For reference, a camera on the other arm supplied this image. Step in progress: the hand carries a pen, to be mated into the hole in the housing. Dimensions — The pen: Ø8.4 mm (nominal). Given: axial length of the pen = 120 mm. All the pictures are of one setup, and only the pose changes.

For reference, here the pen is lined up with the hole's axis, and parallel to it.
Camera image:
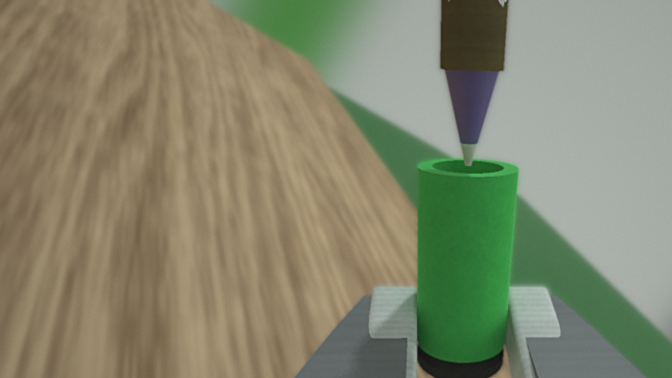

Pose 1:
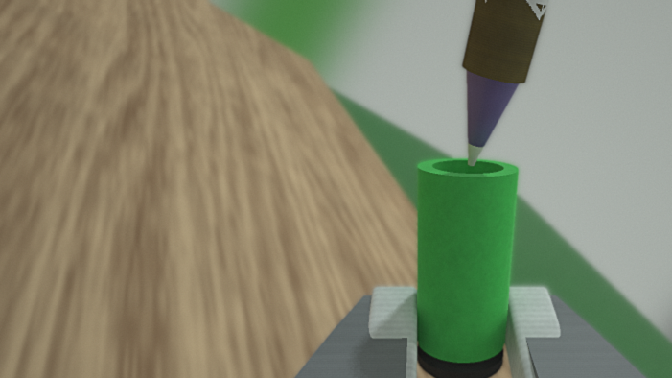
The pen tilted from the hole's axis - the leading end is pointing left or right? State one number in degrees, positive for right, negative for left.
-11.3
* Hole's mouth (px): (467, 166)
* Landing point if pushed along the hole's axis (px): (470, 166)

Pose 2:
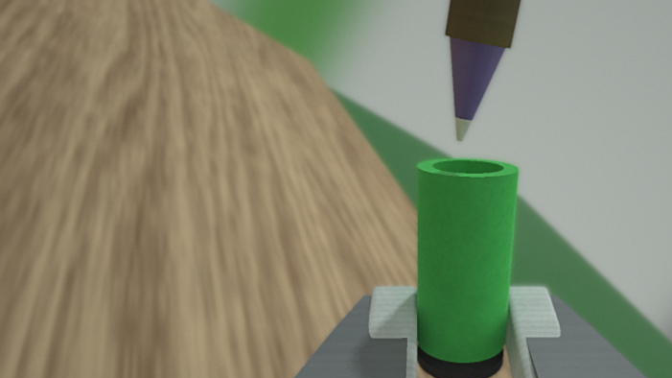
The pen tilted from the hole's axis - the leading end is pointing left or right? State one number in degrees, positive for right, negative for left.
-8.7
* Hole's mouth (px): (467, 166)
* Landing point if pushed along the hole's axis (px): (458, 167)

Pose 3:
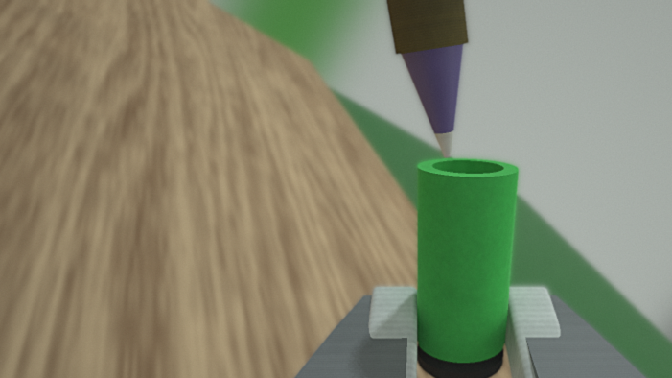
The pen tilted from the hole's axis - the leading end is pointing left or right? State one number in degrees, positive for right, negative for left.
9.5
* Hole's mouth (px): (467, 166)
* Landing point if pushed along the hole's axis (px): (447, 176)

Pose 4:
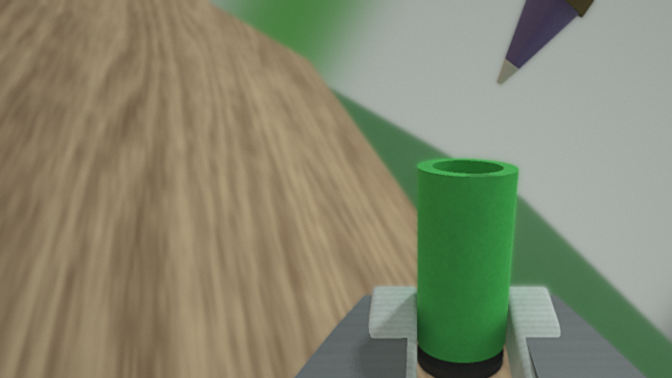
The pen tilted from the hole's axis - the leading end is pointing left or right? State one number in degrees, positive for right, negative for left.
-32.1
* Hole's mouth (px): (467, 166)
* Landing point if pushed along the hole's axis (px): (493, 164)

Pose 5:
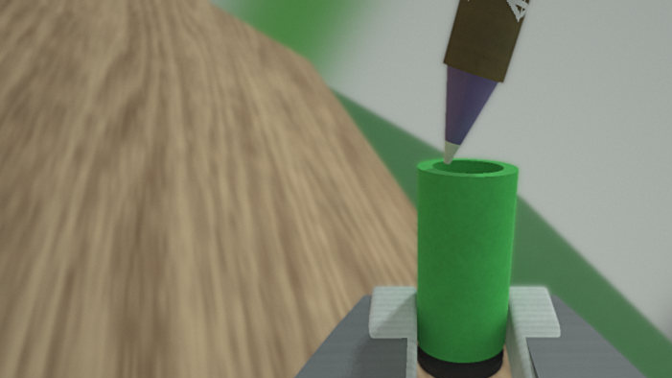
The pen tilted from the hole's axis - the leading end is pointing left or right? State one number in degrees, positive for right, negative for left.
-15.1
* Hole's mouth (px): (467, 166)
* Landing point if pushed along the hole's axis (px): (446, 165)

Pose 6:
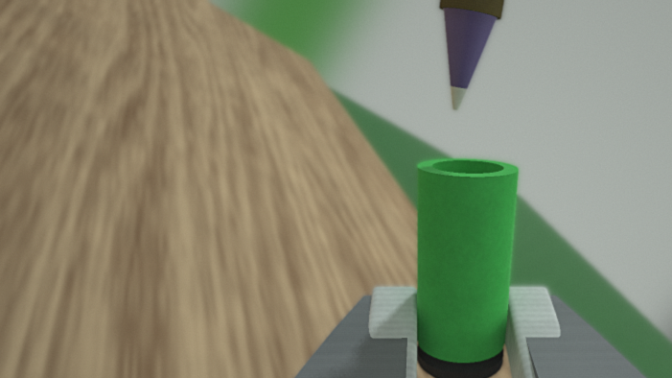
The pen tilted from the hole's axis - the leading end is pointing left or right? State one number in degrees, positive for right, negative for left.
-7.5
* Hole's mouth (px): (467, 166)
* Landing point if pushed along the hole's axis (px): (453, 161)

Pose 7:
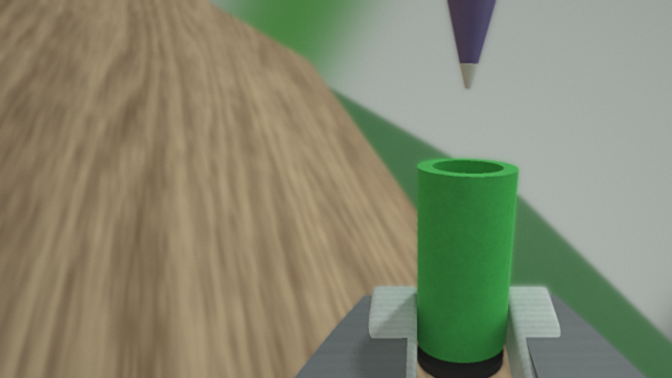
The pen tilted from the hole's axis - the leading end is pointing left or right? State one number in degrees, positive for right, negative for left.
-0.1
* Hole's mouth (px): (467, 166)
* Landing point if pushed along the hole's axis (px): (464, 166)
